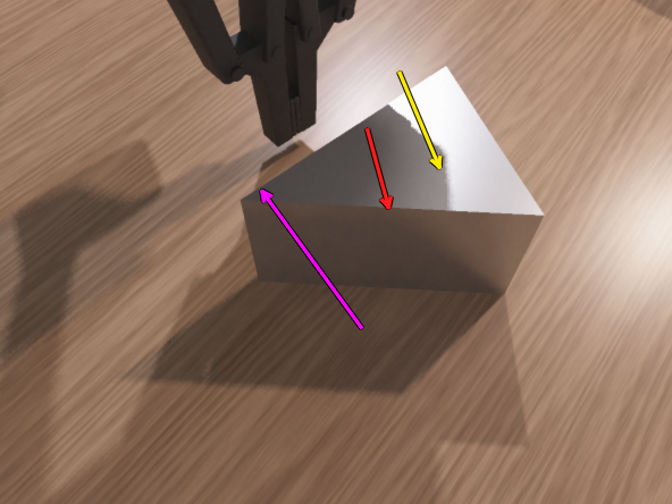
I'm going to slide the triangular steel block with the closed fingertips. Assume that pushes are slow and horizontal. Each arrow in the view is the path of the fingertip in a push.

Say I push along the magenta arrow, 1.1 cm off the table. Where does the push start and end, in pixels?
From [361, 327] to [262, 191]

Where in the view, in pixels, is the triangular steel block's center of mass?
[404, 201]

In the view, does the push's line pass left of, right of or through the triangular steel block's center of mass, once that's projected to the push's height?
Left of it

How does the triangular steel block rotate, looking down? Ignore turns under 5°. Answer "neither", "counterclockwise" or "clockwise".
clockwise
